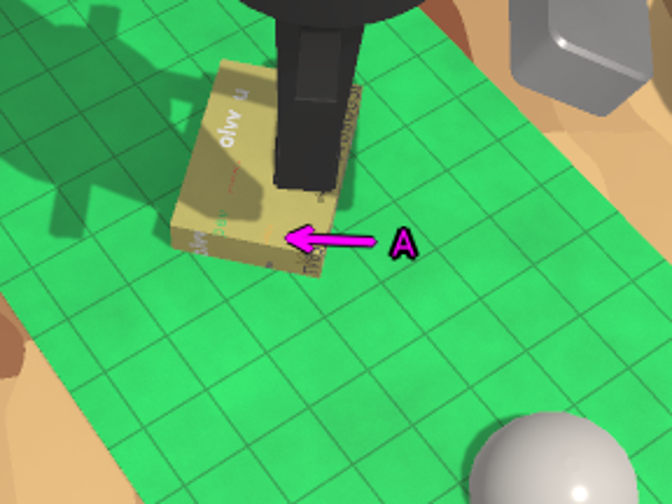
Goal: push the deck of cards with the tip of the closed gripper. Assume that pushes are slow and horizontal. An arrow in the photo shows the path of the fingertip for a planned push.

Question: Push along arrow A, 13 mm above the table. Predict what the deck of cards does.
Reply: It slides, and turns clockwise by about 25° (seen from above).
